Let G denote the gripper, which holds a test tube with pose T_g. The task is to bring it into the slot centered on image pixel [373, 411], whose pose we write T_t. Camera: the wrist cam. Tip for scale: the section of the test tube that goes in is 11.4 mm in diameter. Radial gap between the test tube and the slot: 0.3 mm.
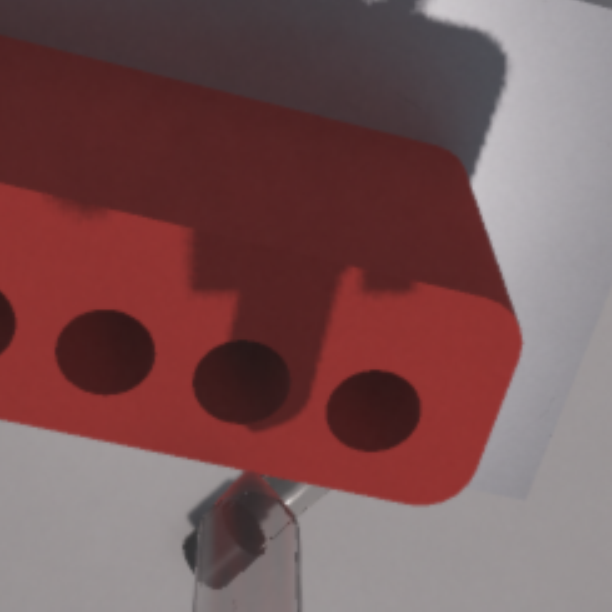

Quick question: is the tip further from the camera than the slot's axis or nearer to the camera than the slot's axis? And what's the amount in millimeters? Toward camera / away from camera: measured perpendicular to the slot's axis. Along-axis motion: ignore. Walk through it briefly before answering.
Tip at [250, 481], slot at [373, 411]
Gap along the axis ≈ 7.2 mm
Pushed straight in, it lands at [250, 443]
Its miss has a component of 22.9 px further from the camera
Scale that way ≈ 6.82 px/mm
Offset = 22.9 / 6.82 = 3.4 mm
Final answer: Further, 3.4 mm

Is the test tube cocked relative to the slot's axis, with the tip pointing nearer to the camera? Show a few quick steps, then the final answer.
Tip at [250, 481]
20 mm back along its center line: [248, 596]
If it were straight, that would be at [248, 606]
The difference has a component of 9.3 px nearer to the camera
At about 7.73 px/mm, that's 9.3 / 7.73 = 1.2 mm
Its rear end leans asin(1.2 / 20) = 3° that way, so its tip points further from the camera
Final answer: No

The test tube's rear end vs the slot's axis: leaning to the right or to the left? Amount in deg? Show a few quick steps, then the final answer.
Tip at [250, 481]
20 mm back along its center line: [248, 596]
If it were straight, that would be at [248, 606]
The difference has a component of 0.8 px to the right
At about 9.61 px/mm, that's 0.8 / 9.61 = 0.1 mm
Its rear end leans asin(0.1 / 20) = 0° that way
Final answer: 0°

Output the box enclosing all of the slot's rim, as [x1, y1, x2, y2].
[325, 370, 421, 451]

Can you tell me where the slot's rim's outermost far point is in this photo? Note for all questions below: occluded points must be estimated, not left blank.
[375, 451]

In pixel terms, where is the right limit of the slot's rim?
[421, 408]

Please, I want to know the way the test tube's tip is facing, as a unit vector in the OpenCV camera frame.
[-0.07, -0.25, 0.97]
